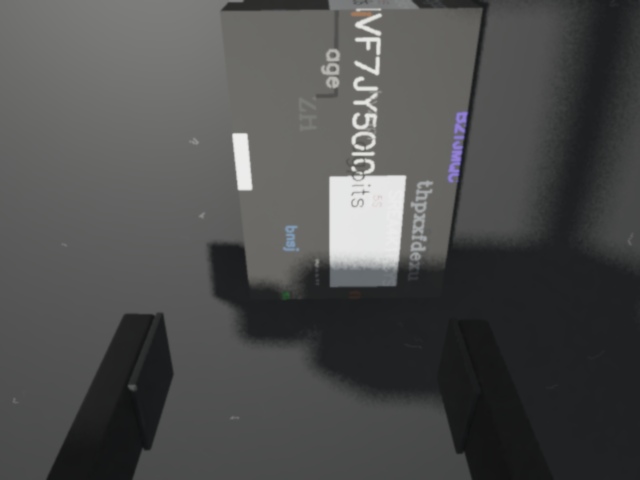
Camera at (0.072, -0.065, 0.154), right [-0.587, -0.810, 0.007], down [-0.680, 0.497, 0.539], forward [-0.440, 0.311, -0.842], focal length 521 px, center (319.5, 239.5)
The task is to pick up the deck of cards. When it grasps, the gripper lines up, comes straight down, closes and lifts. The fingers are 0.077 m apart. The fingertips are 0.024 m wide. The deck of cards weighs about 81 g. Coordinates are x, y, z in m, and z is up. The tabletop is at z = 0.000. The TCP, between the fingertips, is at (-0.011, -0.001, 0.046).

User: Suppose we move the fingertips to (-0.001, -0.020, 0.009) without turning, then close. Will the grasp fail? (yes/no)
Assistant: no

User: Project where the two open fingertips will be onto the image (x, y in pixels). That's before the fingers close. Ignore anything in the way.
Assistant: (217, 217) and (455, 223)

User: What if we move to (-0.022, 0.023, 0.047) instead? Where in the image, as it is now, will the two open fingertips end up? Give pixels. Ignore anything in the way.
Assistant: (137, 401) and (390, 404)
